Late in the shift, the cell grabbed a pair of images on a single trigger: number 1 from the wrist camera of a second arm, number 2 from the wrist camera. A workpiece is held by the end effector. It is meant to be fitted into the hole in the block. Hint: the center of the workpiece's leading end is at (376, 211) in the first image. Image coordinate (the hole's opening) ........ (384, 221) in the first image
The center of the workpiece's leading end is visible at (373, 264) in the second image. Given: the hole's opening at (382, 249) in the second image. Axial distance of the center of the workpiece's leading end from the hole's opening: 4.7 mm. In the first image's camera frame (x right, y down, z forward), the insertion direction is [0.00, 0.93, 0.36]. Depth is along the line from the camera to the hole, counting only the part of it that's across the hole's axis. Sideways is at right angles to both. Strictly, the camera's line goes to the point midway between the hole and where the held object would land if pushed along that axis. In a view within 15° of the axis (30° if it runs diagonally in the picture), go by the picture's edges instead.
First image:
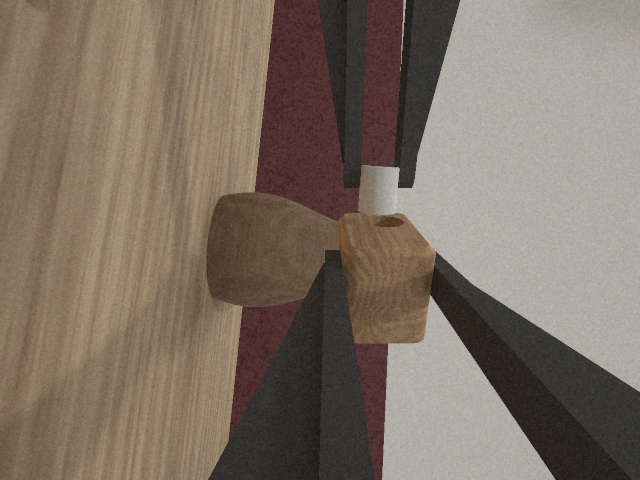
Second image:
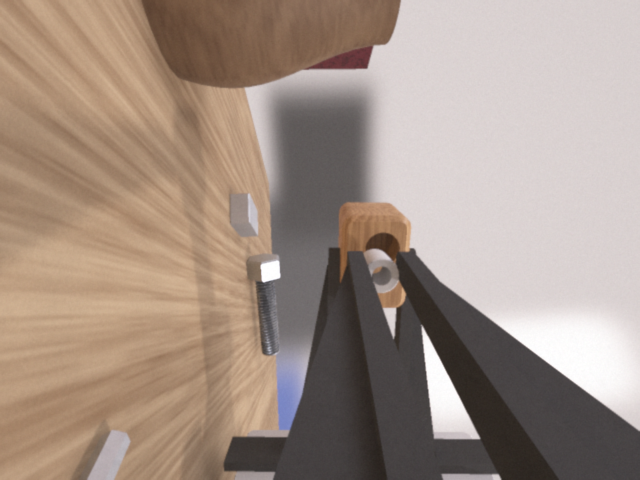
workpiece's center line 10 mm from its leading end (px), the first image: (379, 180)
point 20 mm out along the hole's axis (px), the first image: (388, 162)
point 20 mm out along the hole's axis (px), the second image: (392, 268)
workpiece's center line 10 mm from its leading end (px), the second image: (379, 272)
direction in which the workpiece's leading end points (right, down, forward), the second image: [-0.03, -0.20, 0.98]
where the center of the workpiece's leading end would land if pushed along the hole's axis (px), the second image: (372, 260)
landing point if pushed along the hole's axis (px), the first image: (375, 225)
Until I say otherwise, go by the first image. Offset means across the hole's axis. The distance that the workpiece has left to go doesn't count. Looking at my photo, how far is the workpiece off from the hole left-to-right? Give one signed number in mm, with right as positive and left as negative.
-3 mm
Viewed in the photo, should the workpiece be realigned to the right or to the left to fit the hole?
Right
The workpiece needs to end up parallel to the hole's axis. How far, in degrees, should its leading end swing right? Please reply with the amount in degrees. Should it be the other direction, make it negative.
+1
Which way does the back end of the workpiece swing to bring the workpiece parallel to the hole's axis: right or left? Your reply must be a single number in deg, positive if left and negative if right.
+1
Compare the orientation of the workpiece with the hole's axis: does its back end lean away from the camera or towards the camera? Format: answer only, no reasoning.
away
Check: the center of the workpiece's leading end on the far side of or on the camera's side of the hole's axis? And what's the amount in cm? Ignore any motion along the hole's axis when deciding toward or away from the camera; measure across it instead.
0.5 cm to the camera's side
